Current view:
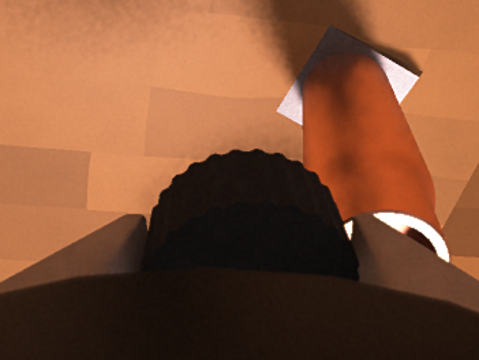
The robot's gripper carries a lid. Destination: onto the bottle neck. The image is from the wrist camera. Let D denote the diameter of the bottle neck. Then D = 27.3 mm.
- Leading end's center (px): [245, 233]
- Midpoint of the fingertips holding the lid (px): [249, 237]
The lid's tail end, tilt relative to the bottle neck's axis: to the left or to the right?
Right
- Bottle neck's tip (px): [382, 267]
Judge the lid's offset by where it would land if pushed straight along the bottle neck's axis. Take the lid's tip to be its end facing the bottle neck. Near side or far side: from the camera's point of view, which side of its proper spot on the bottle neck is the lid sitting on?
Near side
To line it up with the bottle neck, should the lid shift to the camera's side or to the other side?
the other side
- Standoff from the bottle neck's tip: 12 mm
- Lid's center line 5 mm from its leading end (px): [247, 251]
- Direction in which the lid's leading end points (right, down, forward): [-0.10, -0.45, 0.89]
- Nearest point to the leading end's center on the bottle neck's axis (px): [391, 309]
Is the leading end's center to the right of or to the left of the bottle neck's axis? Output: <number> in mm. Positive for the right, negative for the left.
-25
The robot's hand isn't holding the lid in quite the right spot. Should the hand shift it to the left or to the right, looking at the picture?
It should shift it to the right.
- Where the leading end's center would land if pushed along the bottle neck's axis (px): [251, 197]
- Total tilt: 9°
